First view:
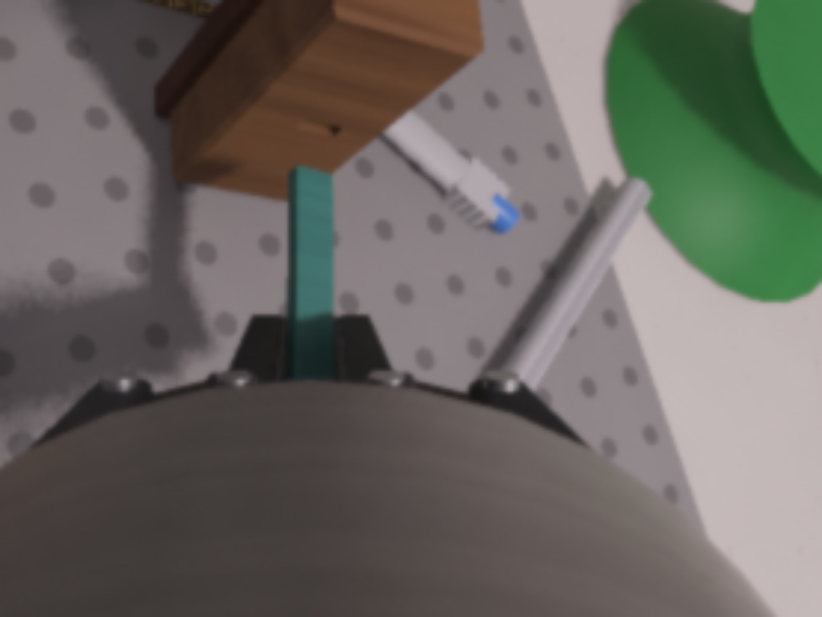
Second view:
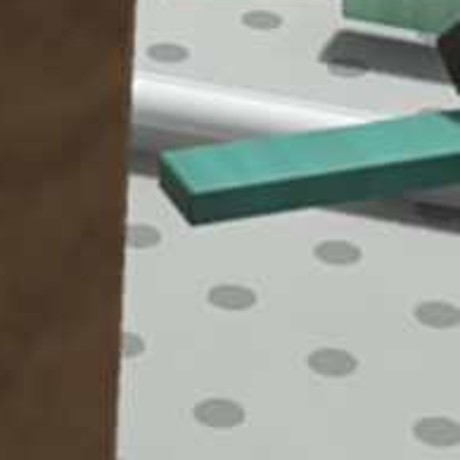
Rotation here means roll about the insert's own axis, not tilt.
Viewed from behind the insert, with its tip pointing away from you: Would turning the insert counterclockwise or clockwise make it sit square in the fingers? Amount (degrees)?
Counterclockwise, 31°
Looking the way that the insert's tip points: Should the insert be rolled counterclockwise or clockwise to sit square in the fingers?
Counterclockwise
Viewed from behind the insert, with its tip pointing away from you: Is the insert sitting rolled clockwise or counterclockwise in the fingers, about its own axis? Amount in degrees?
Clockwise, 31°
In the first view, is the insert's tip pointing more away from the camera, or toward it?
Away
